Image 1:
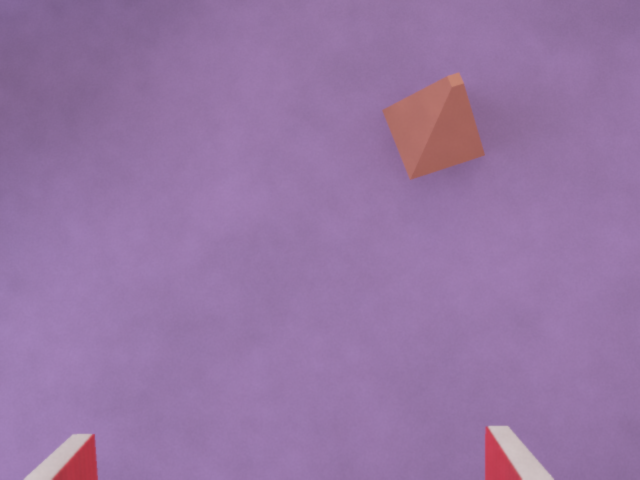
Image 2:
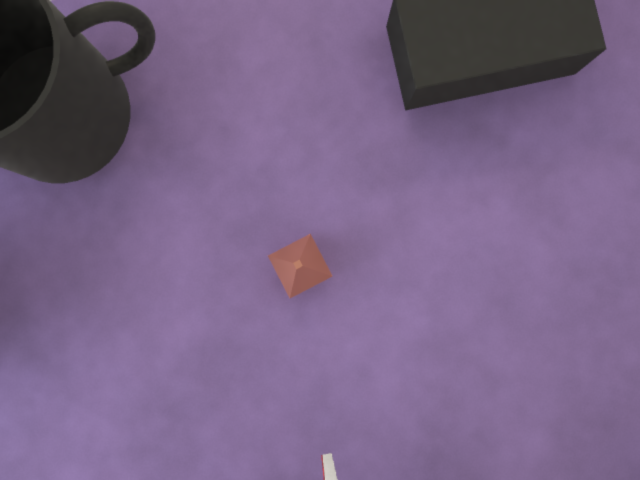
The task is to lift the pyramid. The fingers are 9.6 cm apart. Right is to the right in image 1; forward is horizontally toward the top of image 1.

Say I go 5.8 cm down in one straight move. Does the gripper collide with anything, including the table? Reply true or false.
true
